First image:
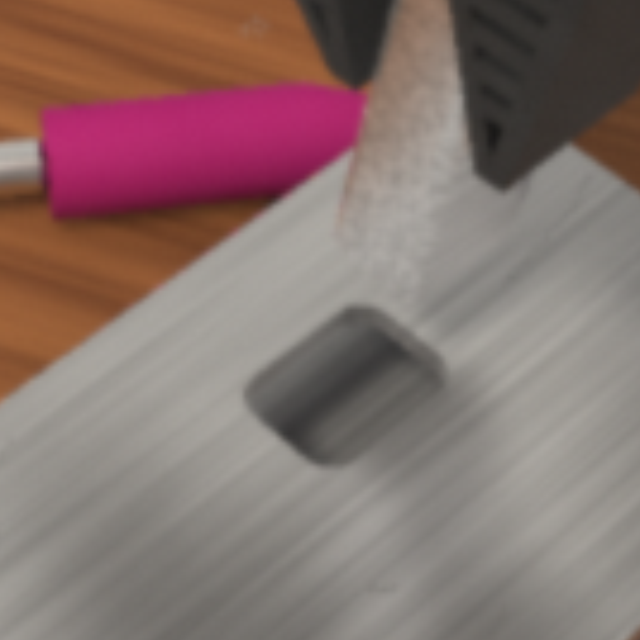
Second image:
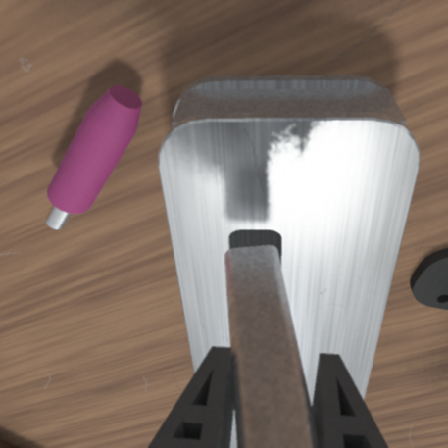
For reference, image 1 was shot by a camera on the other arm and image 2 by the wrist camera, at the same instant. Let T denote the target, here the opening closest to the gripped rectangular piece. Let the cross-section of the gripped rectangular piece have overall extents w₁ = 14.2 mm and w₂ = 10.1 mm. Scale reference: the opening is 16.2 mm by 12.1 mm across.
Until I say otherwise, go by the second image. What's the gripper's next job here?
Tilt the gripped rectangular piece's tail end 7° left and 2° farther from the camera, pivoting on its leading end. Move the gripped rectangular piece 1 mm right and 9 mm farther from the camera. Then guide it straight in.
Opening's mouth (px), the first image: x=346, y=384
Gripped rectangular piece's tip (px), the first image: x=424, y=228
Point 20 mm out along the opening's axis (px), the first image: x=358, y=231
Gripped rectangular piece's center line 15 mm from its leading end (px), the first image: x=458, y=117
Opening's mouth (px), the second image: x=255, y=255
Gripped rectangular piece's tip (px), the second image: x=251, y=273
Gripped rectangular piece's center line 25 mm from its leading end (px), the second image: x=269, y=405
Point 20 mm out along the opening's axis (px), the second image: x=253, y=334
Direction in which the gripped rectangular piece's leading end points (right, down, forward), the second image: [-0.11, -0.52, 0.84]
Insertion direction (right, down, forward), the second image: [0.02, -0.56, 0.83]
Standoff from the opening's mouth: 13 mm
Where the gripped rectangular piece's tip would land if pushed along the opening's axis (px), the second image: x=253, y=226
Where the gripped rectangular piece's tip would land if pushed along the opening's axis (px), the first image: x=414, y=325
